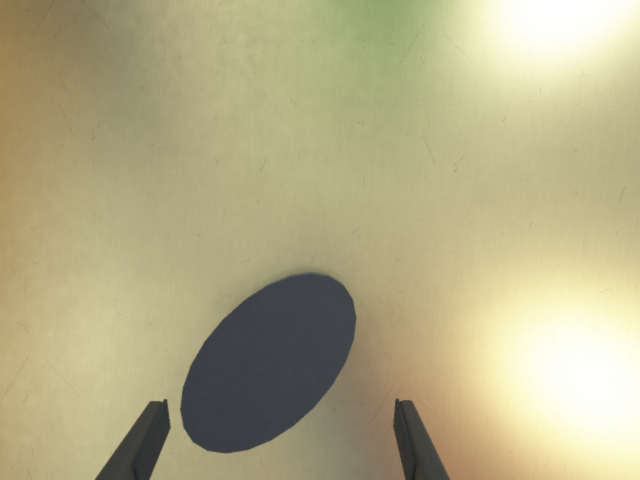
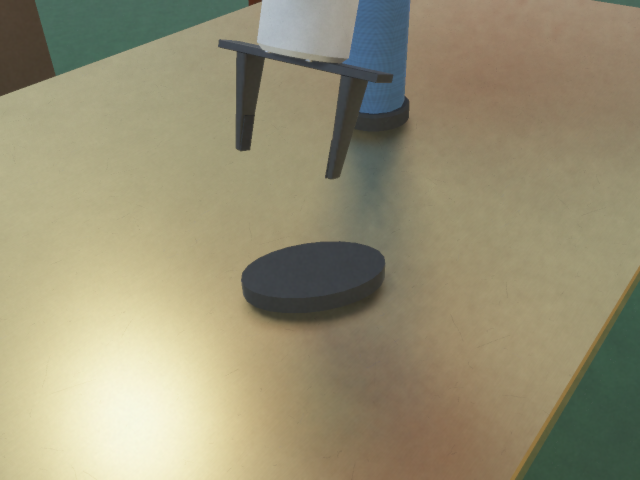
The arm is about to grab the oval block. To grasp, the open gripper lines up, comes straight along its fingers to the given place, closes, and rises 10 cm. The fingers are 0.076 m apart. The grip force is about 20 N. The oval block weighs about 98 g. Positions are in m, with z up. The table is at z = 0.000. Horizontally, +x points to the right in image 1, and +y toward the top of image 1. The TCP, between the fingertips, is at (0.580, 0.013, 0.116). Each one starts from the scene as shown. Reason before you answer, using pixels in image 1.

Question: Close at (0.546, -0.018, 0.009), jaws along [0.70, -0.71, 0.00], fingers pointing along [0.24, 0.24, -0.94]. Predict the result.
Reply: Open fingertips: (189, 348) and (281, 441)
Their height above the table: 0.009 m
Way in: clear.
The fingers overlap it by 0.010 m from their tips.
Width at the pads: 0.065 m
Once gripped, the pads press on it about 15° from head-on.
Weight: about 98 g
Center of mass: (269, 359)
The pads can hold that.
Answer: It's held firmly, and lifts cleanly.

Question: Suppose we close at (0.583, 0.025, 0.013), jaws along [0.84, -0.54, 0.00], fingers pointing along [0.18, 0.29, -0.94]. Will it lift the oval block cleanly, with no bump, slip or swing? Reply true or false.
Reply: Open fingertips: (244, 286) and (356, 358)
Their height above the table: 0.013 m
Way in: clear.
The fingers overlap it by 0.005 m from their tips.
Width at the pads: 0.067 m
Once gripped, the pads press on it about 10° from head-on.
Weight: about 98 g
Center of mass: (269, 359)
The pads can hold that.
Answer: true

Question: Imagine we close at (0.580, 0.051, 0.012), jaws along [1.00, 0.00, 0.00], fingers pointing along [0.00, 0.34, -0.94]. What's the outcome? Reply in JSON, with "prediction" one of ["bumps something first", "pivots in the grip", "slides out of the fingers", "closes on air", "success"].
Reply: Open fingertips: (228, 276) and (360, 276)
Their height above the table: 0.012 m
Way in: clear.
The fingers overlap it by 0.006 m from their tips.
They meet a corner or a slope.
That's too steep for friction to hold.
Answer: {"prediction": "slides out of the fingers"}

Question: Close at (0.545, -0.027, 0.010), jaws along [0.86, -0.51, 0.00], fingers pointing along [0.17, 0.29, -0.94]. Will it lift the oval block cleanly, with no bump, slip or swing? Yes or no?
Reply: Open fingertips: (176, 378) and (290, 444)
Their height above the table: 0.010 m
Way in: clear.
The fingers overlap it by 0.009 m from their tips.
Width at the pads: 0.061 m
Once gripped, the pads press on it about 20° from head-on.
Weight: about 98 g
Center of mass: (269, 359)
The pads can hold that.
Answer: Yes

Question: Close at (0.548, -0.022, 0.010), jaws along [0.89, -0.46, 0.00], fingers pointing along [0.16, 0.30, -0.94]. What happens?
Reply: Open fingertips: (180, 373) and (298, 433)
Their height above the table: 0.010 m
Way in: clear.
The fingers overlap it by 0.009 m from their tips.
Width at the pads: 0.066 m
Once gripped, the pads press on it about 15° from head-on.
Weight: about 98 g
Center of mass: (269, 359)
The pads can hold that.
Answer: It's held firmly, and lifts cleanly.

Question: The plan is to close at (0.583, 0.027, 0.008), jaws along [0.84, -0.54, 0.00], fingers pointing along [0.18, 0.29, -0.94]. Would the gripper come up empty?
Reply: Open fingertips: (245, 281) and (355, 351)
Their height above the table: 0.008 m
Way in: clear.
The fingers overlap it by 0.011 m from their tips.
Width at the pads: 0.066 m
Once gripped, the pads press on it about 15° from head-on.
Weight: about 98 g
Center of mass: (269, 359)
The pads can hold that.
Answer: No
